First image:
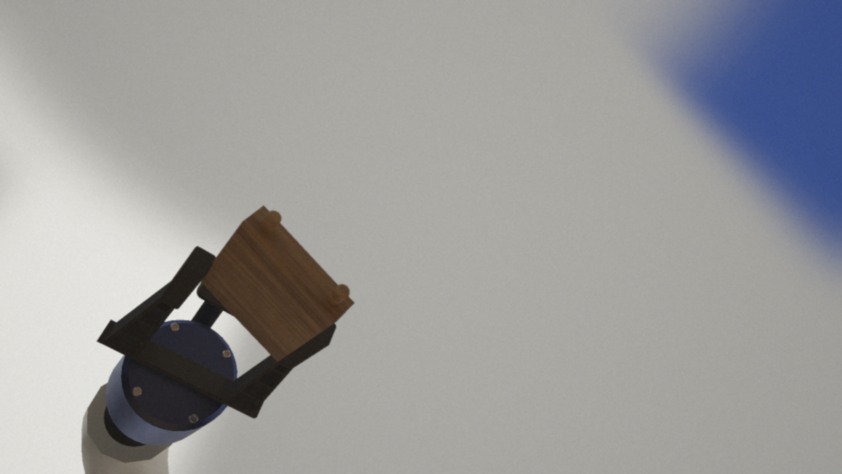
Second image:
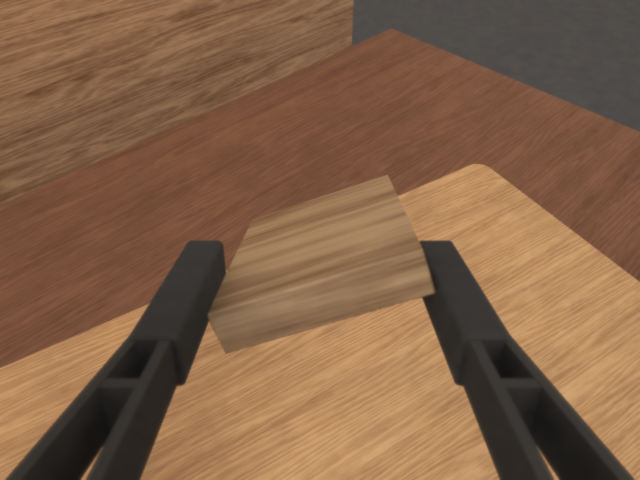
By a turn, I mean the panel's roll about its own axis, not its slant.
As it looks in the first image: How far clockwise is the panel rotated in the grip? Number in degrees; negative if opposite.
19
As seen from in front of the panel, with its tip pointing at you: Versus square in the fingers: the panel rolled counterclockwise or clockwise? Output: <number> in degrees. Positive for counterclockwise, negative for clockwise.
-19
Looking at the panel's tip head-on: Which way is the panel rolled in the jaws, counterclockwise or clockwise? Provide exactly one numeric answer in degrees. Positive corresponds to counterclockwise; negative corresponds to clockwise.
-19
